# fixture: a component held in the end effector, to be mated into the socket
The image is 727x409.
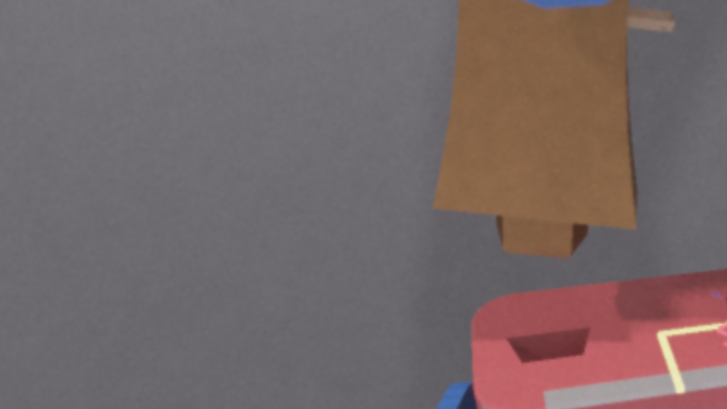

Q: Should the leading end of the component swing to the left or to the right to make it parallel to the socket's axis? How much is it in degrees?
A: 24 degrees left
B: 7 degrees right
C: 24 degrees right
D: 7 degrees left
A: B

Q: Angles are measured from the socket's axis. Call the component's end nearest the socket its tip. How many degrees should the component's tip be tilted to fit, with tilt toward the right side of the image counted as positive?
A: 7°

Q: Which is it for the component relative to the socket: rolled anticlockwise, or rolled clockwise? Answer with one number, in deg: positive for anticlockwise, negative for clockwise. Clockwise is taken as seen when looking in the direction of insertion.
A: -11

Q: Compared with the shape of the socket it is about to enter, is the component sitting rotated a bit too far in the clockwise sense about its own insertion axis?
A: Yes
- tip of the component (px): [539, 244]
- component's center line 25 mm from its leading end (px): [546, 57]
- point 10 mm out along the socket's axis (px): [544, 290]
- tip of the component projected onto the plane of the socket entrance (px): [550, 345]
